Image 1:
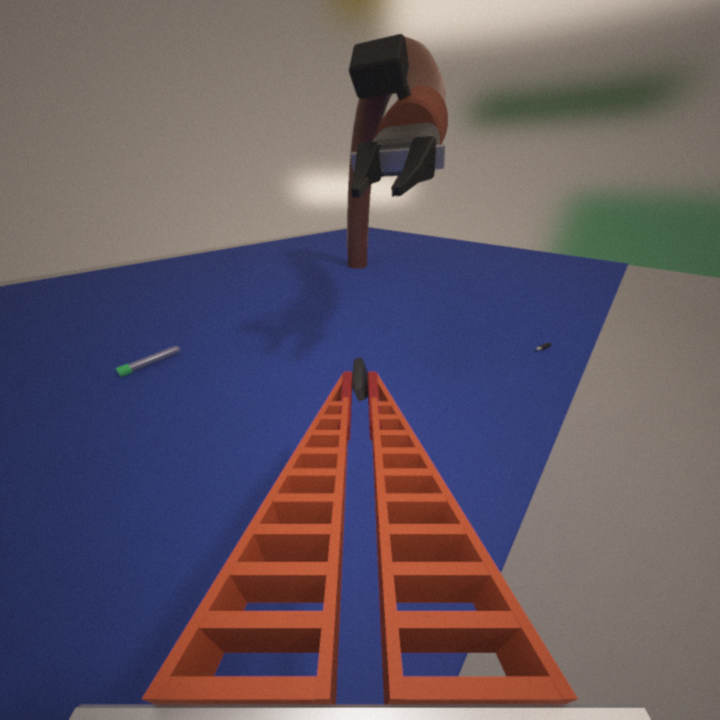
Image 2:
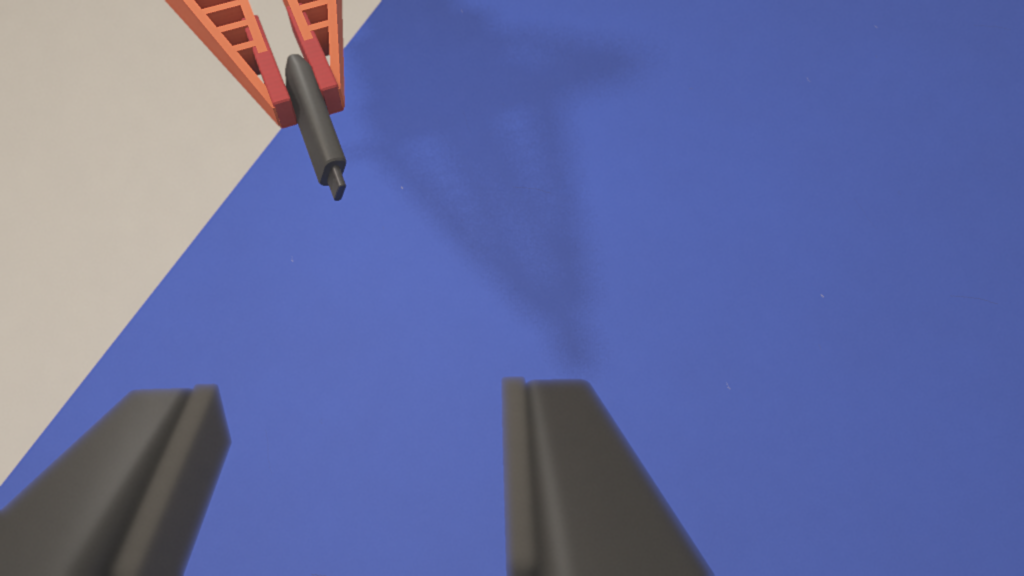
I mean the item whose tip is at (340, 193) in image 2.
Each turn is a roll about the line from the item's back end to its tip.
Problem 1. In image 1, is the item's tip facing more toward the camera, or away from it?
Away
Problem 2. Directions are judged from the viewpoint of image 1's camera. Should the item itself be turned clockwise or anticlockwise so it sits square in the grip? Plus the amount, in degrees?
19° clockwise
